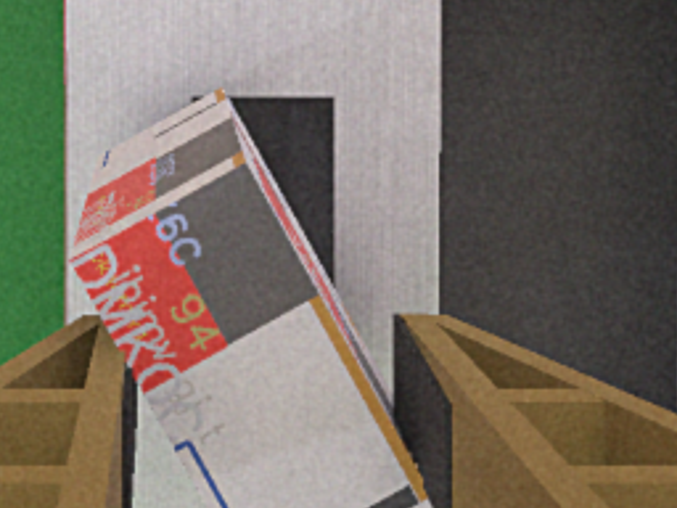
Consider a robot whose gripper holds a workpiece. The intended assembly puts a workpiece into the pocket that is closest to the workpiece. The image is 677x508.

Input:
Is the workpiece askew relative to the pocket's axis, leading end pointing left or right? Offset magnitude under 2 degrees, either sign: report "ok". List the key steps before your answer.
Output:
Leading end at [246, 276]
50 mm back along its center line: [280, 430]
If it were straight, that would be at [249, 452]
The difference has a component of 31.6 px right
At about 11.98 px/mm, that's 31.6 / 11.98 = 2.6 mm
Its back end leans asin(2.6 / 50) = 3° that way, so its leading end points left
Answer: left
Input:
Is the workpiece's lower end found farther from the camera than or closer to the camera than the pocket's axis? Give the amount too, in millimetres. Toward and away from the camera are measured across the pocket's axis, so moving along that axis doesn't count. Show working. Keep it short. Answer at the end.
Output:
Leading end at [246, 276], pocket at [262, 267]
Gap along the axis ≈ 9.8 mm
Pushed straight in, it lands at [246, 253]
Its miss has a component of 14.4 px closer to the camera
Scale that way ≈ 7.88 px/mm
Offset = 14.4 / 7.88 = 1.8 mm
Answer: closer, 1.8 mm
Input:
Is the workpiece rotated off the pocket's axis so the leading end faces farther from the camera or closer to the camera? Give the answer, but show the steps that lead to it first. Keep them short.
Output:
Leading end at [246, 276]
50 mm back along its center line: [280, 430]
If it were straight, that would be at [249, 452]
The difference has a component of 21.3 px closer to the camera
At about 11.8 px/mm, that's 21.3 / 11.8 = 1.8 mm
Its back end leans asin(1.8 / 50) = 2° that way, so its leading end points farther from the camera
Answer: farther
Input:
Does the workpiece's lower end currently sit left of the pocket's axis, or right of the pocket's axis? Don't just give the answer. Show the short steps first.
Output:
Leading end at [246, 276], pocket at [262, 267]
Gap along the axis ≈ 9.8 mm
Pushed straight in, it lands at [246, 253]
Its miss has a component of 15.8 px left
Scale that way ≈ 7.97 px/mm
Offset = 15.8 / 7.97 = 2.0 mm
Answer: left
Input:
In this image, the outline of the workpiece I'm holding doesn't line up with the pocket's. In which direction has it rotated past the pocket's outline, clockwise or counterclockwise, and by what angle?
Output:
Counterclockwise, 29°.
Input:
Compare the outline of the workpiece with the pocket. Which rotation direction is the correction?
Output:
Clockwise
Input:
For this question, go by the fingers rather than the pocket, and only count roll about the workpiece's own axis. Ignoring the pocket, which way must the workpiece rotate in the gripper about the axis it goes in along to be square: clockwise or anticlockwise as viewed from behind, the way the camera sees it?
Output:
clockwise
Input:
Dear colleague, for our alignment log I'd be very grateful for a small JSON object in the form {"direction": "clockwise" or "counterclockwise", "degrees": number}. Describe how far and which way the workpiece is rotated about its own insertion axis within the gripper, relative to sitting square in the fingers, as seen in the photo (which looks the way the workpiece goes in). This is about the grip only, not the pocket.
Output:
{"direction": "counterclockwise", "degrees": 29}
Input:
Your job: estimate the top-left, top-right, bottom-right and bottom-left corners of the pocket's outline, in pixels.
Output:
[191, 96], [334, 97], [333, 438], [191, 435]
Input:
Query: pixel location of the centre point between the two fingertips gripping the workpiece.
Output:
[264, 366]
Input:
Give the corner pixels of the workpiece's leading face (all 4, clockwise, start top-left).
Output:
[98, 156], [222, 87], [394, 397], [270, 466]
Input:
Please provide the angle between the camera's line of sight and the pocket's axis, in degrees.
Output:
16 degrees
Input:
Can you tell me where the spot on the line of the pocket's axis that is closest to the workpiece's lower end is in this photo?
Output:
[263, 291]
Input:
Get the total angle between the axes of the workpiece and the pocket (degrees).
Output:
4 degrees
